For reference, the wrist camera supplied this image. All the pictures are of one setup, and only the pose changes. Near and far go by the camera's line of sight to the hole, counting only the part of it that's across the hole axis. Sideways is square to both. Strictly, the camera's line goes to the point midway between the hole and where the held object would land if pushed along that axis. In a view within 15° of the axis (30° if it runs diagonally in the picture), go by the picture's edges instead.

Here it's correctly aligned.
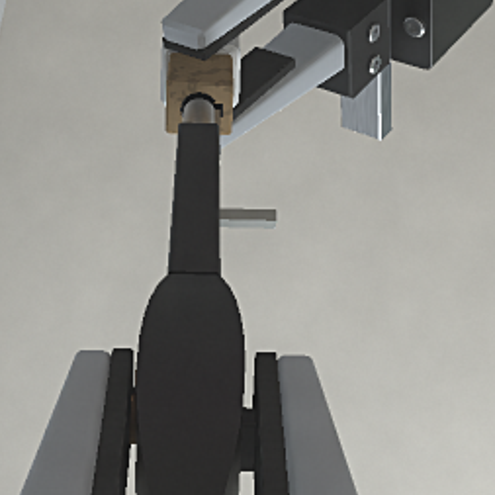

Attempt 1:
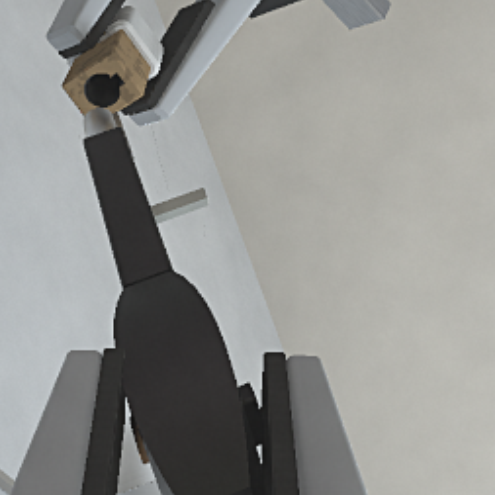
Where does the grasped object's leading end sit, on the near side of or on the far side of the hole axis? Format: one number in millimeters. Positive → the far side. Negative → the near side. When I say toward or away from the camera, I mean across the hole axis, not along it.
+2.1
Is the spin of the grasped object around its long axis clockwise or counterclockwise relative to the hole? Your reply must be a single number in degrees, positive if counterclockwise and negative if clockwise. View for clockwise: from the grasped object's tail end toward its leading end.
-19.6
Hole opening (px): (102, 90)
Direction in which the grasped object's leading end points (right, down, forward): [-0.24, -0.29, 0.93]

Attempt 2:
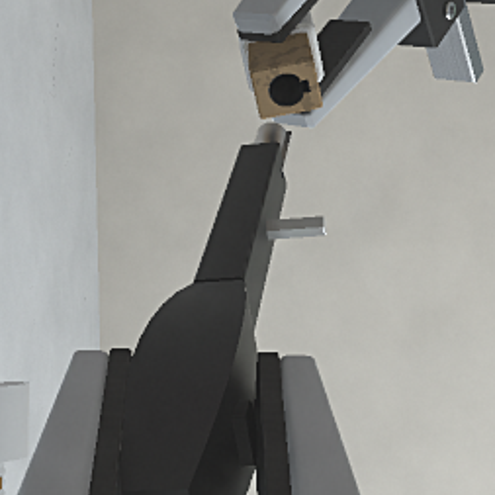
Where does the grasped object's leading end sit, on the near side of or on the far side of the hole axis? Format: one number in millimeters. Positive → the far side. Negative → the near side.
+4.3
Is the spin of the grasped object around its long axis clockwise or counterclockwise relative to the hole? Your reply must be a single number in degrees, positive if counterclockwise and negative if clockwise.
-2.1
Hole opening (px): (286, 90)
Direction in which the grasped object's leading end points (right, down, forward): [0.16, -0.25, 0.95]

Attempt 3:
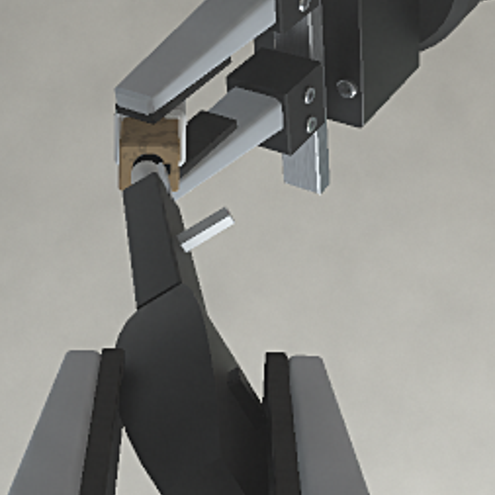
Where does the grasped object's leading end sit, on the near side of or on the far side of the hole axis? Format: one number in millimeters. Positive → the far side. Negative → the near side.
-6.8
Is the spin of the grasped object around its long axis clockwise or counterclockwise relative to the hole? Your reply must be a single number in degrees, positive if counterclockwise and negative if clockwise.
+31.0
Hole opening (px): (149, 168)
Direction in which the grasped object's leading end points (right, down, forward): [-0.13, -0.15, 0.98]

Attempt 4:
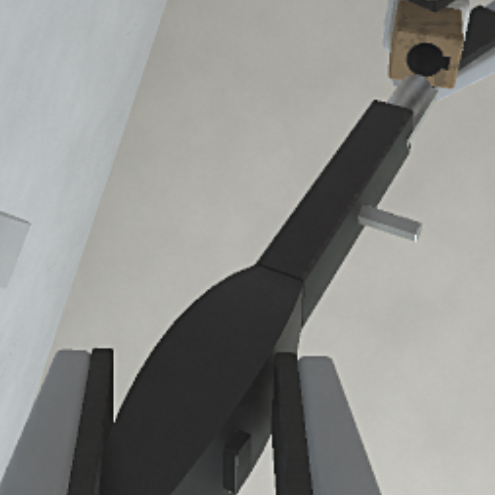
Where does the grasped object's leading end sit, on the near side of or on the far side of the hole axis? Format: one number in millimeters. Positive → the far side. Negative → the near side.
-0.8
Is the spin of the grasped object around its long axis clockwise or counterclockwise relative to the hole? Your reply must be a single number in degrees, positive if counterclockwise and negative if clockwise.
+4.0
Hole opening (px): (425, 59)
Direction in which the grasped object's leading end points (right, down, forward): [0.47, -0.39, 0.79]

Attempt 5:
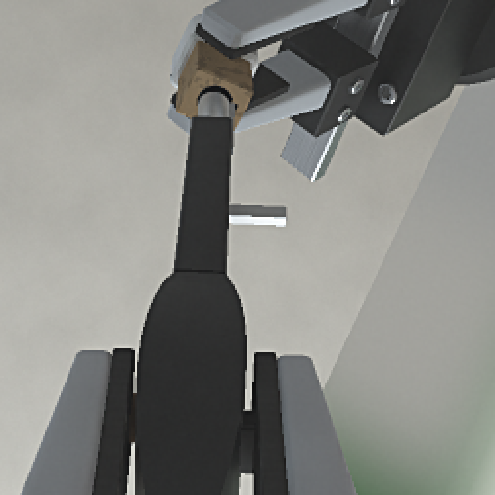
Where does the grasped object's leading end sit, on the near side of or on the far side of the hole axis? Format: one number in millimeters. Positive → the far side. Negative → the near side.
-3.7
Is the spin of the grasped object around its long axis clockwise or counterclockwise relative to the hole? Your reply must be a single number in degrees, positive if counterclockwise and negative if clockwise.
+22.6
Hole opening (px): (214, 102)
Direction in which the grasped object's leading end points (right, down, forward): [0.03, -0.33, 0.94]

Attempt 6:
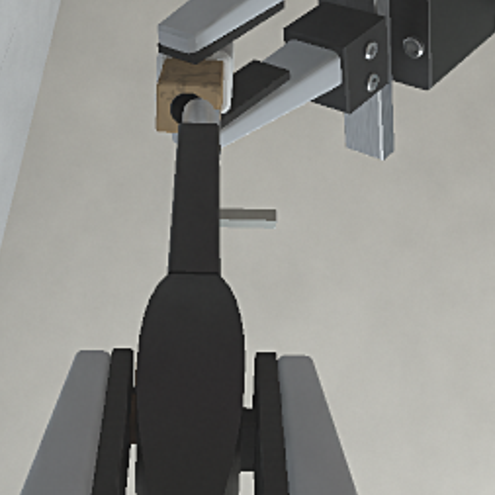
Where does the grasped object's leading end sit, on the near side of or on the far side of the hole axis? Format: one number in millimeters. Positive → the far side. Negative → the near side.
-3.6
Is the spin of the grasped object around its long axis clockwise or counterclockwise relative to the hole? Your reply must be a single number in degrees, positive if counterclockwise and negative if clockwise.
0.0
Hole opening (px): (187, 109)
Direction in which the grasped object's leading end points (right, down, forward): [0.00, -0.31, 0.95]

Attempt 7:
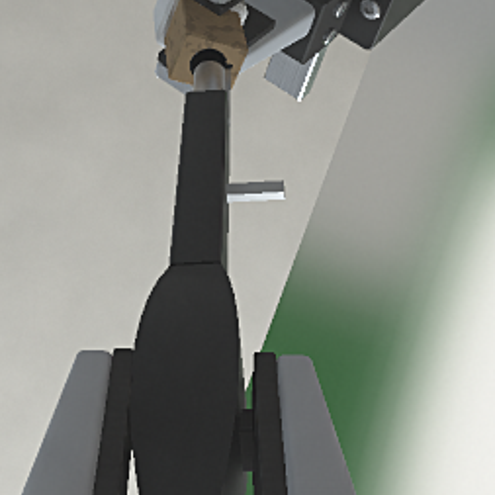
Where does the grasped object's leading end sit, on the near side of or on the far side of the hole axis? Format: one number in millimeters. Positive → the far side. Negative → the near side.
-0.1
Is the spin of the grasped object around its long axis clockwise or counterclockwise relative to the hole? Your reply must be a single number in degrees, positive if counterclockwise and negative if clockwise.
+25.2
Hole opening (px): (208, 64)
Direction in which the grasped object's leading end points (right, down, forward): [0.02, -0.41, 0.91]
